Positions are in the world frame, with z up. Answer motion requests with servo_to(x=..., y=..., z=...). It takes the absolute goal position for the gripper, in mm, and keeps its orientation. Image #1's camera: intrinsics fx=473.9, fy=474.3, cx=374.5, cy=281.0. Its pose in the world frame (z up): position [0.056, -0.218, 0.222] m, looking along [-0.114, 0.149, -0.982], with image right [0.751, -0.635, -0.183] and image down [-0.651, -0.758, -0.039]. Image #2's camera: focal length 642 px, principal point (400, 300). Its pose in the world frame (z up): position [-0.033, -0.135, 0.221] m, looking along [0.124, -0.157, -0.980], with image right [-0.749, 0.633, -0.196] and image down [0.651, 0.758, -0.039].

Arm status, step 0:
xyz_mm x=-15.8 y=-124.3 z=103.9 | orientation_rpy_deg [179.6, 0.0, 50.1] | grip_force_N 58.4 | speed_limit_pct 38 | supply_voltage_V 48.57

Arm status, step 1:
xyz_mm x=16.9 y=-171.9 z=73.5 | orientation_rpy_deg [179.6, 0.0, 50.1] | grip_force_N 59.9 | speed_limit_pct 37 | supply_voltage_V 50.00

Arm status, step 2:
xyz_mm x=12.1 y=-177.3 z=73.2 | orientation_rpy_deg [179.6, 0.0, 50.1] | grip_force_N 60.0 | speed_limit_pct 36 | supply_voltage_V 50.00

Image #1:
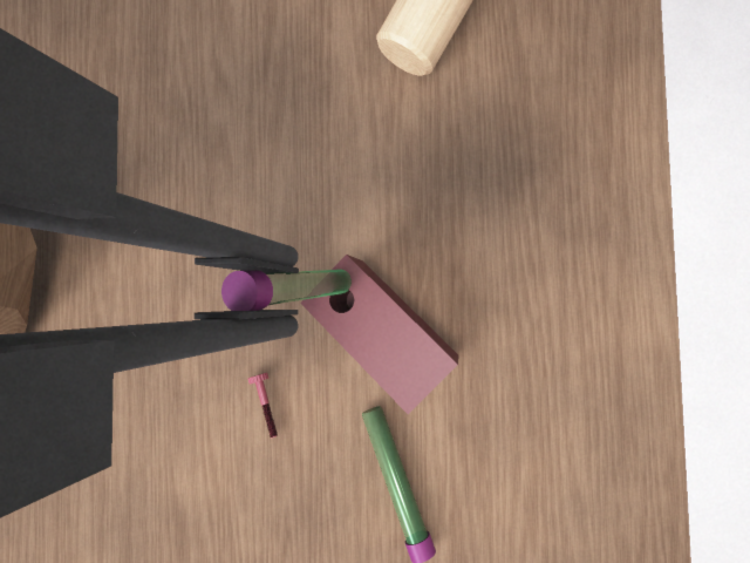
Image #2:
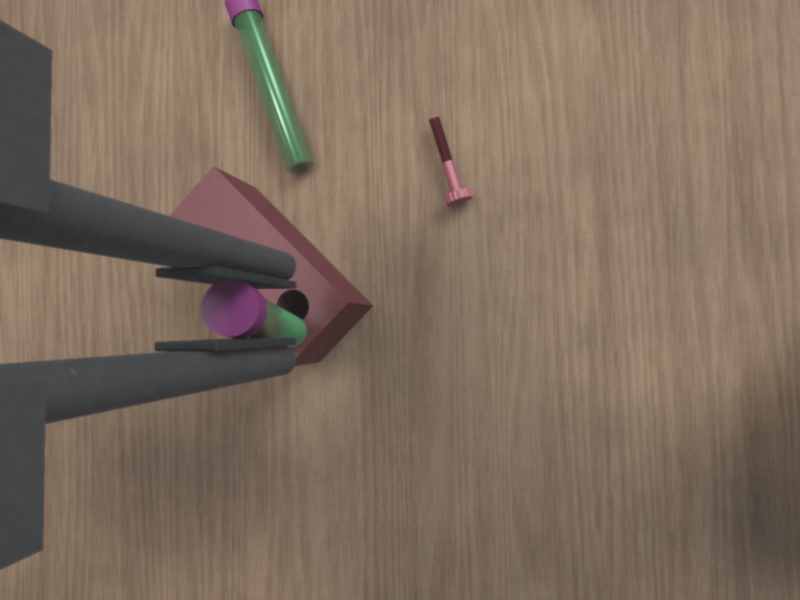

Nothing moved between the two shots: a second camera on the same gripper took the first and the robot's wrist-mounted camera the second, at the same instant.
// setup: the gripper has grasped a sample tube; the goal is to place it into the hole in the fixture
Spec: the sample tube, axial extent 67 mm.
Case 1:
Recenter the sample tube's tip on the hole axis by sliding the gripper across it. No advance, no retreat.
servo_to(x=7.0, y=-183.2, z=73.2)

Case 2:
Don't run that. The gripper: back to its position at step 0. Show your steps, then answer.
Now at x=12.1 y=-177.3 z=73.2
Move by x=-27.9 y=53.0 z=30.7
x: 12.1 - 27.9 = -15.8
y: -177.3 + 53.0 = -124.3
z: 73.2 + 30.7 = 103.9
So: servo_to(x=-15.8, y=-124.3, z=103.9)
